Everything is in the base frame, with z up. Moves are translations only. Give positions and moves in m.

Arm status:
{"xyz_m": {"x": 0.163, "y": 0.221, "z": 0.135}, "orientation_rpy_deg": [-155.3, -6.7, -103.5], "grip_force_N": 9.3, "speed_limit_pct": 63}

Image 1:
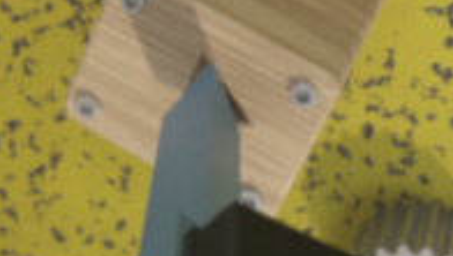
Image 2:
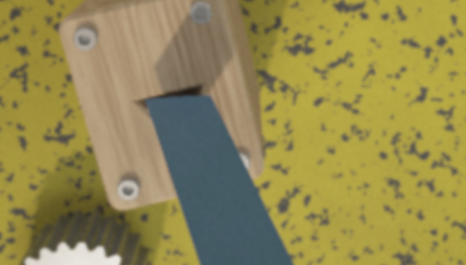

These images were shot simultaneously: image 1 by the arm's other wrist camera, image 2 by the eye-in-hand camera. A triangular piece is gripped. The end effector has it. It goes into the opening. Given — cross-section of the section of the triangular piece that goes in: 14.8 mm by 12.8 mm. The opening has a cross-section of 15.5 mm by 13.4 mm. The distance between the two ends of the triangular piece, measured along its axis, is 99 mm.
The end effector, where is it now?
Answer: {"x": 0.163, "y": 0.221, "z": 0.135}
